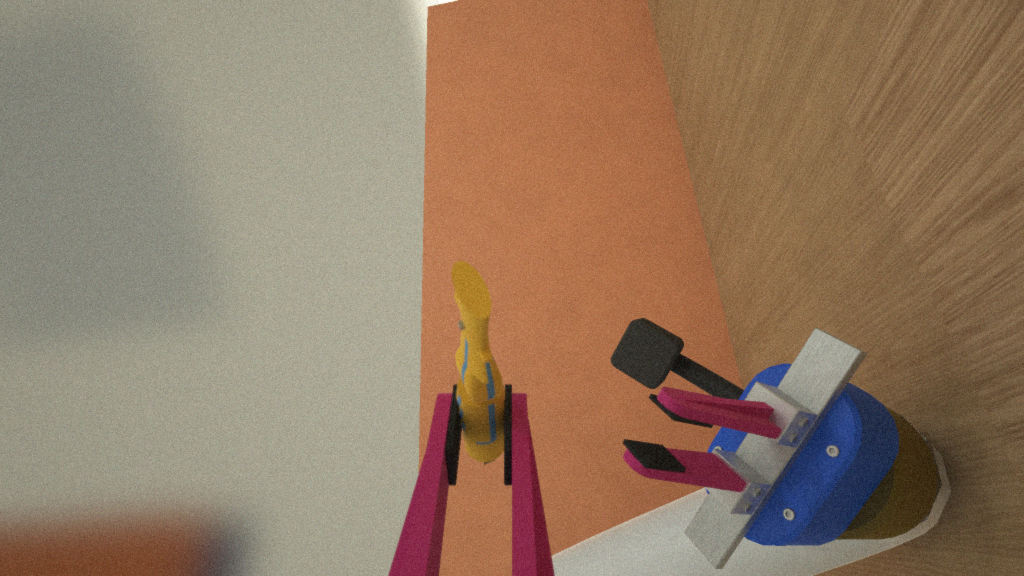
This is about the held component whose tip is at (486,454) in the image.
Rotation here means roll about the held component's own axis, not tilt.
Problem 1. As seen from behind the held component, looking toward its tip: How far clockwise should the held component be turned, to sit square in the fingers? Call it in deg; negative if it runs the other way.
+22
